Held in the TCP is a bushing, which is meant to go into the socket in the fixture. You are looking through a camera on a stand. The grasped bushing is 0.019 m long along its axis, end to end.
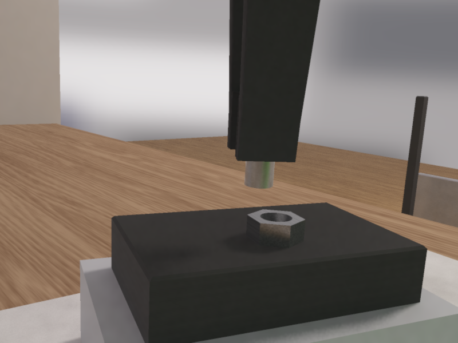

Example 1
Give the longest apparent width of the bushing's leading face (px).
29 px
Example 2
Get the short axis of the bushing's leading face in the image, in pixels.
7 px
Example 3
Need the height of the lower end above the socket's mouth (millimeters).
14 mm
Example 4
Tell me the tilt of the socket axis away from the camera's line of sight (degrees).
73.9°
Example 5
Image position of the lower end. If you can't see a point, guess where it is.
[258, 184]
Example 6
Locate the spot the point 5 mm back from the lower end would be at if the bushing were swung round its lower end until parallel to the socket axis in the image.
[259, 172]
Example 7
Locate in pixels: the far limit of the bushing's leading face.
[259, 181]
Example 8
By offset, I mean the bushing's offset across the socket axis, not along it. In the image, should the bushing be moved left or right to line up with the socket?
Right
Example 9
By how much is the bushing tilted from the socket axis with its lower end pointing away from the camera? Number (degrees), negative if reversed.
2.4
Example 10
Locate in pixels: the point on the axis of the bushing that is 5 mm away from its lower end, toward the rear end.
[259, 172]
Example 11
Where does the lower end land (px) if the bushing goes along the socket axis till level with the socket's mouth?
[256, 216]
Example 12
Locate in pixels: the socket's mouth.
[276, 217]
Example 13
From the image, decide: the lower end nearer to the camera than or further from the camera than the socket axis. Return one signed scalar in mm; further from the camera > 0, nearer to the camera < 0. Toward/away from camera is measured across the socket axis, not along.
-2
